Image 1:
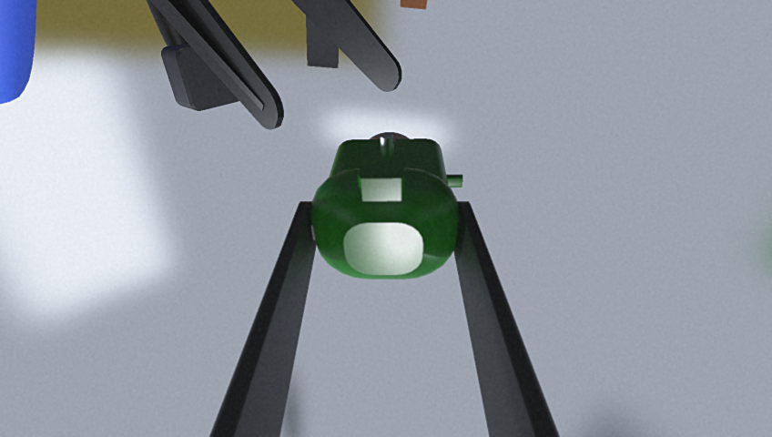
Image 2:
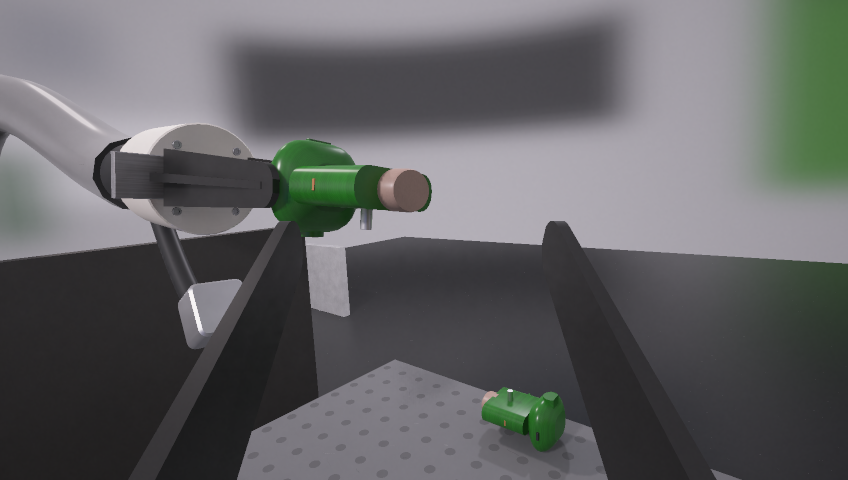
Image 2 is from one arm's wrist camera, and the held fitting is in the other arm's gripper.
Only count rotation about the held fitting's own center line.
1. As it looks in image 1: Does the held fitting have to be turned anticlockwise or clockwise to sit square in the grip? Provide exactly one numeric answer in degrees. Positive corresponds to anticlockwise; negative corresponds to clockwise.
-2
